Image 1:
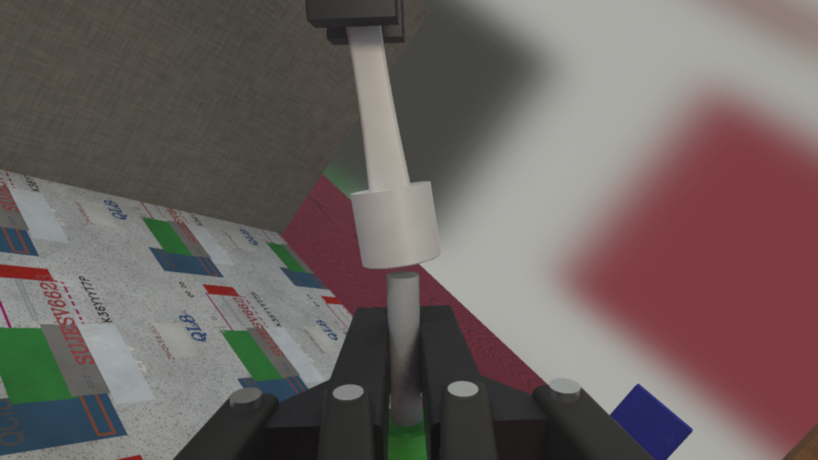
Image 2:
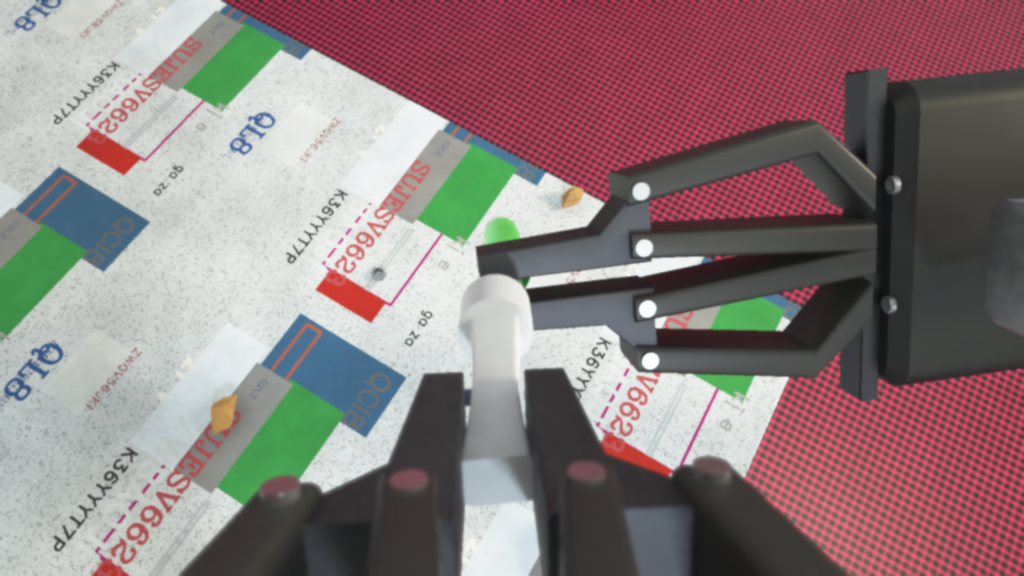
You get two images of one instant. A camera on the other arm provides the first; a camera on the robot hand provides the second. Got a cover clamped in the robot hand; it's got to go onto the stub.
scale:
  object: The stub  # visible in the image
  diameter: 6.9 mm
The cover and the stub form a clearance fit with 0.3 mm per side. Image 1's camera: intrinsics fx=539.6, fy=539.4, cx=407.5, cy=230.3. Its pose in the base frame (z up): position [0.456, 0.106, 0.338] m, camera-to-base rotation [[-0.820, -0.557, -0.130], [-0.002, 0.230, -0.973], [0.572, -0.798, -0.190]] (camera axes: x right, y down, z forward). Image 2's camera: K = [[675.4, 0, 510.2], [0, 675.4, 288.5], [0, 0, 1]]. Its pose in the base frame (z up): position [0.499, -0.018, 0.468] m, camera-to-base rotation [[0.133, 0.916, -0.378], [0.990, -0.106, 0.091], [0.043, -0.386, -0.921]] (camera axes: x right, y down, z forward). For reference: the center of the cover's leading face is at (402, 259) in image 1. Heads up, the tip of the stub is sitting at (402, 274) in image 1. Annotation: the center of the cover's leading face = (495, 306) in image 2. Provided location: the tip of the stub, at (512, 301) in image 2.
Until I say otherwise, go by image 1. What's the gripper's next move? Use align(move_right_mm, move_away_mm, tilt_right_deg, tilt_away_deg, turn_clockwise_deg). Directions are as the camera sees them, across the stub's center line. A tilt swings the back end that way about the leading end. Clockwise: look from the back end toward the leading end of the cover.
align(0.0, -4.5, 8, -1, 0)
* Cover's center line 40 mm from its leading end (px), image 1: (371, 73)
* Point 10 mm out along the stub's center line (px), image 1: (401, 227)
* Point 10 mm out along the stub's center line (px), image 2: (514, 312)
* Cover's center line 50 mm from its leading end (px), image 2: (496, 413)
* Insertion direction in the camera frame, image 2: [-0.04, -0.24, 0.97]
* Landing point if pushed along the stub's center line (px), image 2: (494, 303)
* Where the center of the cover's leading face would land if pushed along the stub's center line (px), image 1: (402, 270)
